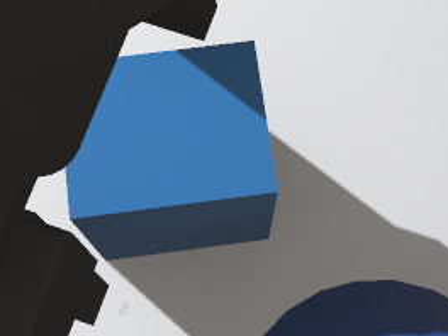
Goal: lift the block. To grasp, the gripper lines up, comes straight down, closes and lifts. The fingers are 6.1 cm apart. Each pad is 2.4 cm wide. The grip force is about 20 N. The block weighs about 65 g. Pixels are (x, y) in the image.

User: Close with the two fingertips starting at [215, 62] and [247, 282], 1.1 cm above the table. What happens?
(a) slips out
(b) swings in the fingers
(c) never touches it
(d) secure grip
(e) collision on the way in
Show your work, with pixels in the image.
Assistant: Way in: clear.
The fingers overlap it by 3.4 cm from their tips.
Width at the pads: 3.5 cm
Once gripped, the pads press on it head-on.
Weight: about 65 g
Center of mass: [173, 160], 1.6 cm horizontally from the middle of where it's gripped
The pads can hold that.
Answer: d
